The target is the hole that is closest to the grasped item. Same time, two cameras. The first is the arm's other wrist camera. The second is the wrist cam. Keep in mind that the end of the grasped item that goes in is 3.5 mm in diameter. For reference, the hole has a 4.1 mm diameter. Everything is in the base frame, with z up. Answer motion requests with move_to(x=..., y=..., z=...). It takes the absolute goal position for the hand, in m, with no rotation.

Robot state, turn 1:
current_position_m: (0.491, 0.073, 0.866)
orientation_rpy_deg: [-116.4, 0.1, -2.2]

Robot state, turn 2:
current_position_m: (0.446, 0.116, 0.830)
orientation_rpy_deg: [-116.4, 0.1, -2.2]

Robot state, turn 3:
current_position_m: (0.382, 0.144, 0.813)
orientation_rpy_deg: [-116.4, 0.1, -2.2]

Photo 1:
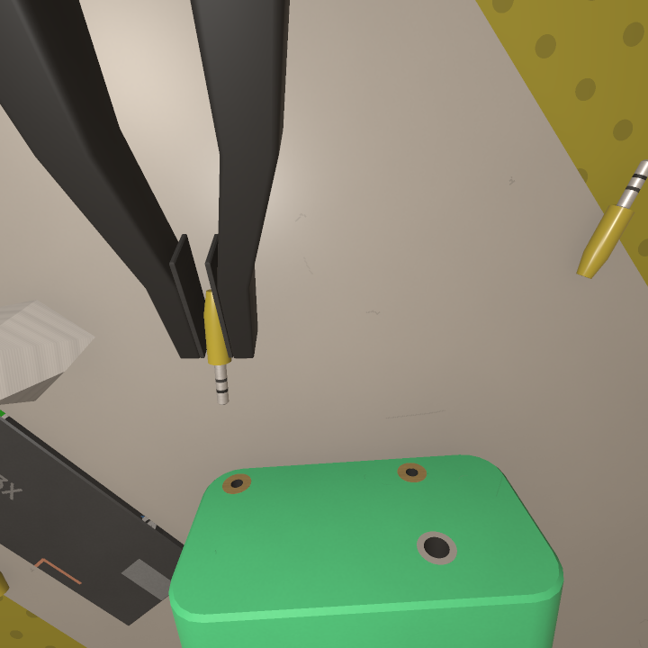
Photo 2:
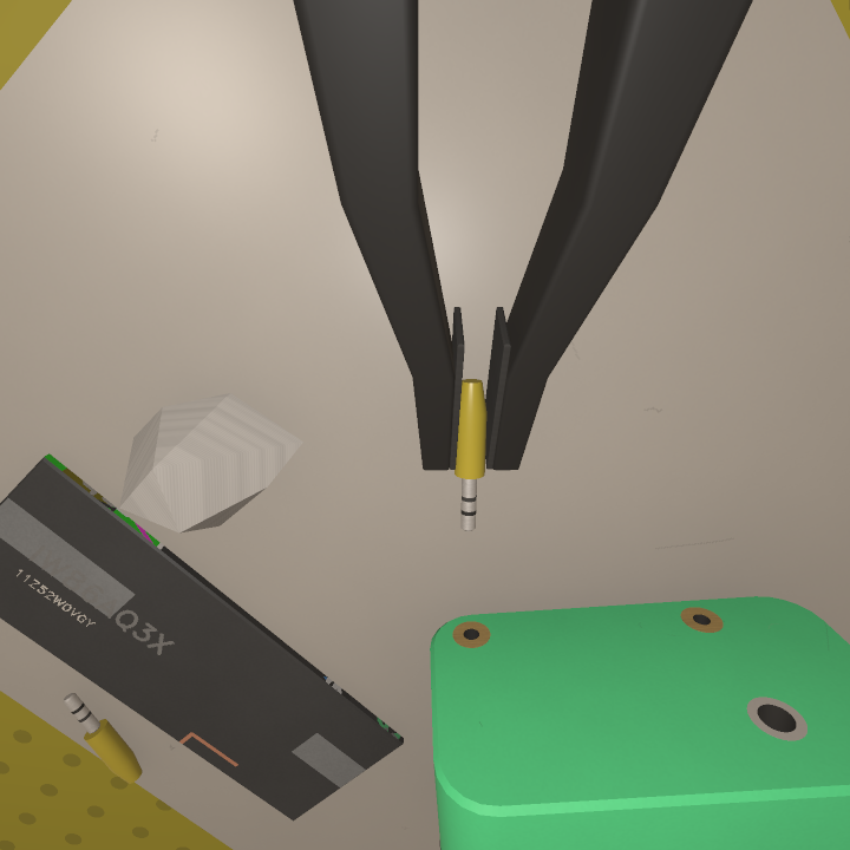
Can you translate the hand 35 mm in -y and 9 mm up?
move_to(x=0.382, y=0.109, z=0.822)
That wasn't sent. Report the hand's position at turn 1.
(0.491, 0.073, 0.866)
